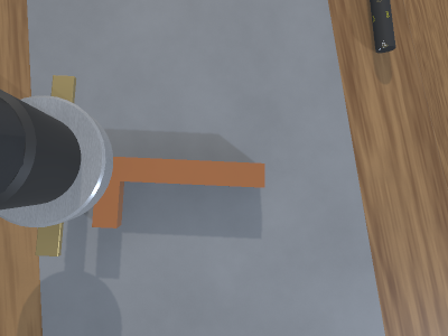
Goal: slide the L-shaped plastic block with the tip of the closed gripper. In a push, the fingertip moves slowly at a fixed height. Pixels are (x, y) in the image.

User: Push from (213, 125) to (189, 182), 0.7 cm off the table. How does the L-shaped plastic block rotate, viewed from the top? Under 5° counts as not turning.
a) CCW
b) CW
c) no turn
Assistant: b

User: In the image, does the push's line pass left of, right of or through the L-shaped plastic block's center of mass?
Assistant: Right of it

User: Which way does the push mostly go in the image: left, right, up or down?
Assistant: down
